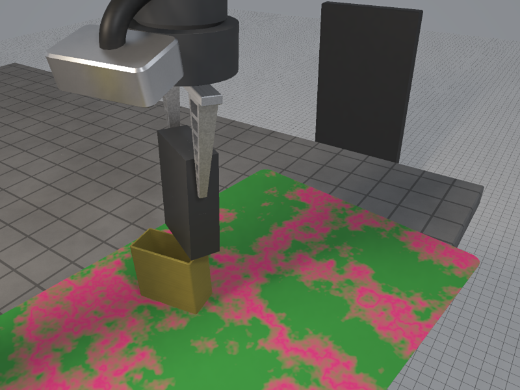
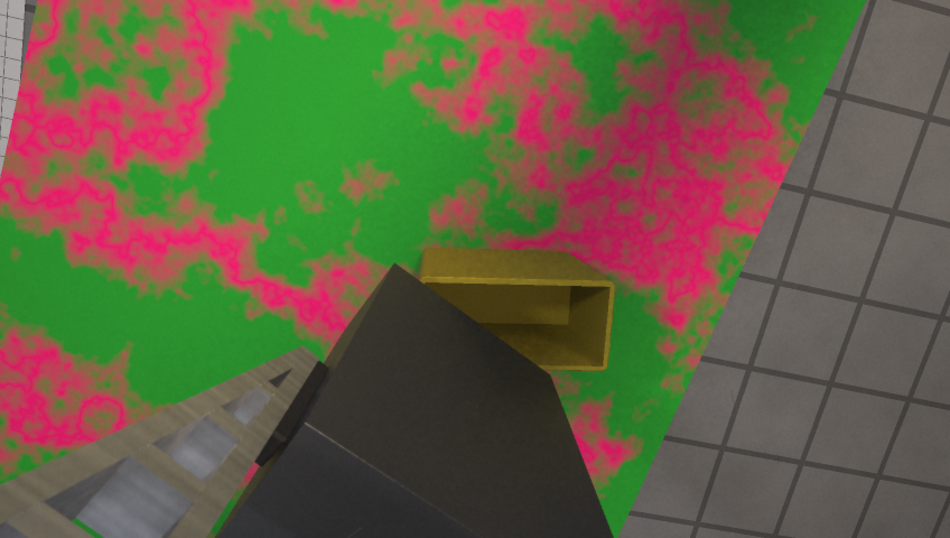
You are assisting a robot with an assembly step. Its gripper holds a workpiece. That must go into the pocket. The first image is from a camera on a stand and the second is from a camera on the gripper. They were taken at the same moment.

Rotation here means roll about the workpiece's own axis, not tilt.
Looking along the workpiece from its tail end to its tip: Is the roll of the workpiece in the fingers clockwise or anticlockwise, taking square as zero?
Anticlockwise
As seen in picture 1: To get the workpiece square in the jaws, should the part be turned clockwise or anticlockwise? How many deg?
Clockwise, 6°
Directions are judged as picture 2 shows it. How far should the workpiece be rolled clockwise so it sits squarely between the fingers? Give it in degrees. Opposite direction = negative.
6
